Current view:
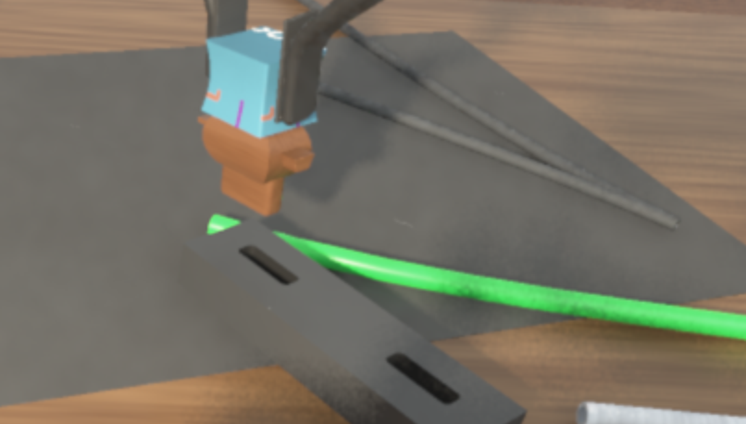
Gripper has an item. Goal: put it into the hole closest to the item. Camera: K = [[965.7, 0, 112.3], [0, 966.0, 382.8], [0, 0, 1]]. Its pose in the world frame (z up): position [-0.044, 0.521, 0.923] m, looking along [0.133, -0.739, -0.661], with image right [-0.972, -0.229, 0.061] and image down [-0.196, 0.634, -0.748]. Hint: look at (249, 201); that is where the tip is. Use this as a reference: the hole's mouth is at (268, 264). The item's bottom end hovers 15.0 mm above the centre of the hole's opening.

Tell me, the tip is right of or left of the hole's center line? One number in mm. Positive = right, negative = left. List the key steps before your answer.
Tip at (249, 201), hole at (268, 264)
Gap along the axis ≈ 15.0 mm
Pushed straight in, it lands at (241, 246)
Its miss has a component of 29.1 px left
Scale that way ≈ 3.53 px/mm
Offset = 29.1 / 3.53 = 8.2 mm
=> -8.2
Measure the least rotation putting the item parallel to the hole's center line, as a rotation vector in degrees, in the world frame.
[-4, -4, 0]
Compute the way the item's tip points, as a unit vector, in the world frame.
[-0.07, 0.07, -1.00]
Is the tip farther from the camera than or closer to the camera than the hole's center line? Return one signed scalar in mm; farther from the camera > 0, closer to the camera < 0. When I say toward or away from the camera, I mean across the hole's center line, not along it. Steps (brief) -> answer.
Tip at (249, 201), hole at (268, 264)
Gap along the axis ≈ 15.0 mm
Pushed straight in, it lands at (241, 246)
Its miss has a component of 13.2 px farther from the camera
Scale that way ≈ 1.92 px/mm
Offset = 13.2 / 1.92 = 6.9 mm
=> +6.9
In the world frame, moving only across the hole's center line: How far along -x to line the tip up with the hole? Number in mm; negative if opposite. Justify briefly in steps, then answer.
Move right ≈ 8.2 mm, along [-1.00, -0.02, 0.00]
Move farther from the camera ≈ -6.9 mm, along [0.02, -1.00, 0.00]
x: 8.2 × -1.0 + -6.9 × 0.02 = -8.3 mm
=> +8.3
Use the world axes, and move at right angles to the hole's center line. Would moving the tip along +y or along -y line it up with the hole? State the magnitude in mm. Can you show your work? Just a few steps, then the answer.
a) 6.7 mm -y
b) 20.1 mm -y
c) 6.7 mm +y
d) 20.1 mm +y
Move right ≈ 8.2 mm, along [-1.00, -0.02, 0.00]
Move farther from the camera ≈ -6.9 mm, along [0.02, -1.00, 0.00]
y: 8.2 × -0.02 + -6.9 × -1.0 = 6.7 mm
=> c
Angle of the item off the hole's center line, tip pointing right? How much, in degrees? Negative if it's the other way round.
+4
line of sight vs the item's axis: 64°
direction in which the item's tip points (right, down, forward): [-0.01, 0.80, 0.60]
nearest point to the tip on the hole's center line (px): (277, 218)
